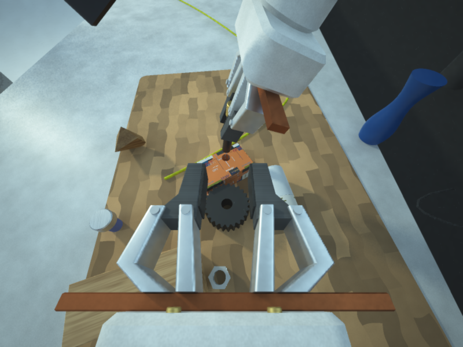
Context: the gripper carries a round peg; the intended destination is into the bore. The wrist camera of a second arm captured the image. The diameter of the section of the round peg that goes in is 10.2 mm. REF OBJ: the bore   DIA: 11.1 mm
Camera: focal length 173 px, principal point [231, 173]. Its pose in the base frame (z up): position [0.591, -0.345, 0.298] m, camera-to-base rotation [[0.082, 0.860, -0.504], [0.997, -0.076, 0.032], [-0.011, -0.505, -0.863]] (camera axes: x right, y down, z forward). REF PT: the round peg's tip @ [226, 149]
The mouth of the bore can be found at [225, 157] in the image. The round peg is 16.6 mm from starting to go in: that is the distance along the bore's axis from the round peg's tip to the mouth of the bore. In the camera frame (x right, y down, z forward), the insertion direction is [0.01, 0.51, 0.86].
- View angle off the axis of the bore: 36°
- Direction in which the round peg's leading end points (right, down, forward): [-0.14, 0.55, 0.83]
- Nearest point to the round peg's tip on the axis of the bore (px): [225, 149]
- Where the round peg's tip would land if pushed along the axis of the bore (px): [226, 157]
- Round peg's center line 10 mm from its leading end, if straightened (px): [225, 144]
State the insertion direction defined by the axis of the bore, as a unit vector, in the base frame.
[0.00, 0.00, -1.00]
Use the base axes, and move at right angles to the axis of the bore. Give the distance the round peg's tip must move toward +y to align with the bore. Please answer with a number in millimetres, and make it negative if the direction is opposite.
-1
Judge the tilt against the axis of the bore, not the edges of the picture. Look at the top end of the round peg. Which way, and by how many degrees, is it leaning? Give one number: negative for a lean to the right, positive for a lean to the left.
-9°
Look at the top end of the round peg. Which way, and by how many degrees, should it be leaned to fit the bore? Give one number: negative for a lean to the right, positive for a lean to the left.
+9°
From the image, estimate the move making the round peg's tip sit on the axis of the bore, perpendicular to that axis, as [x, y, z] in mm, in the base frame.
[-0.5, -1.0, 0.0]
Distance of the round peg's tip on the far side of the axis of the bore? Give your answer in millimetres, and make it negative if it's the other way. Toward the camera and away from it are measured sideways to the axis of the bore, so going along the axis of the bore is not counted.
0
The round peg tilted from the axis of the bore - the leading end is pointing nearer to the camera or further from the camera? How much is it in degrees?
Unclear from this view: probably between 13° nearer and 16° further. A closer look or another angle would help.
